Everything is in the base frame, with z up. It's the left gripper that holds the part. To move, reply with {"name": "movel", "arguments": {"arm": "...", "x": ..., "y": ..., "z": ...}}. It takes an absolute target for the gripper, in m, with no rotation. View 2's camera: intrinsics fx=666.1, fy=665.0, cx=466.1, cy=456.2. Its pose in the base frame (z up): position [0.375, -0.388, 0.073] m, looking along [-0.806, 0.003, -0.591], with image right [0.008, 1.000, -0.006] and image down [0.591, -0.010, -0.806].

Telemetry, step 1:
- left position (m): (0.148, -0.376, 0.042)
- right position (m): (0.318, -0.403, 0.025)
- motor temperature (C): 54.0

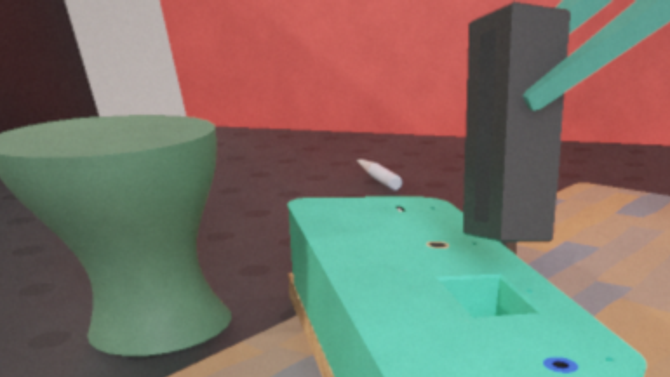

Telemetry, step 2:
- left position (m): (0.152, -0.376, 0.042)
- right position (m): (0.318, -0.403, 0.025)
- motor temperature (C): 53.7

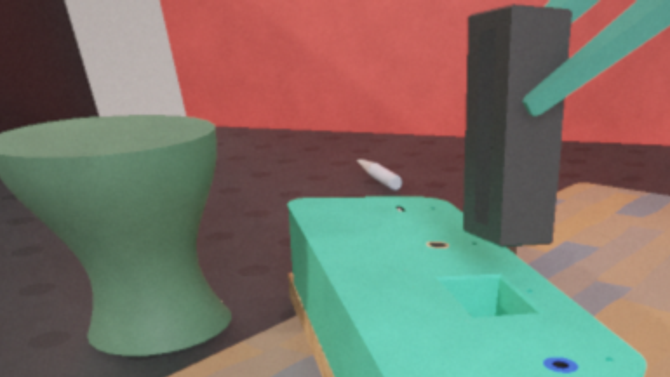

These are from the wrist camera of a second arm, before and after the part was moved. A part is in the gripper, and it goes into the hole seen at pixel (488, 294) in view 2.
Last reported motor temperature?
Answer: 53.7 C
